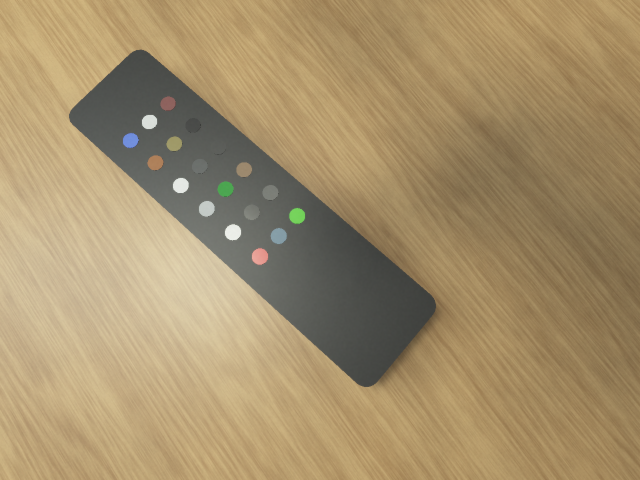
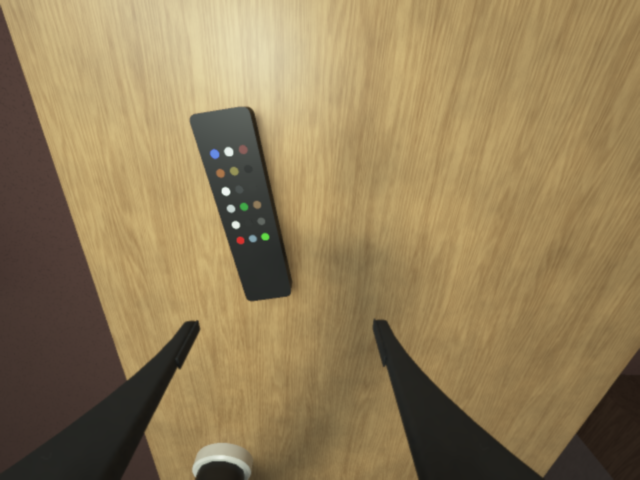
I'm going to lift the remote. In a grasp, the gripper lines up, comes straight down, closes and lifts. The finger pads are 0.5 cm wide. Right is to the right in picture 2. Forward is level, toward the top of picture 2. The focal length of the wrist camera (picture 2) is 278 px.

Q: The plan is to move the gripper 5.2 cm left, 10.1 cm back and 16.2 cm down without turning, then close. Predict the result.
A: A finger catches its edge, and pushes it aside.

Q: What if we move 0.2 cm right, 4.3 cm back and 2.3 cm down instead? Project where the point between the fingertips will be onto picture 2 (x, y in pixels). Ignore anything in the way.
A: [298, 354]

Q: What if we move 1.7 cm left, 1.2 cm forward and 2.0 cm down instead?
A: [252, 274]

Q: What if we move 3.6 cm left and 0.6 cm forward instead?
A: [197, 313]

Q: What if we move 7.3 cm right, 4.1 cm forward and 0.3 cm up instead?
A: [487, 235]

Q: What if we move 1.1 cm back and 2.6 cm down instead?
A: [292, 305]

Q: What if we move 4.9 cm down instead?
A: [293, 264]

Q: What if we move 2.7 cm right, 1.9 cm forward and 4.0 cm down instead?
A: [343, 240]

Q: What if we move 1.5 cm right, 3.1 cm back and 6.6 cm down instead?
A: [319, 291]
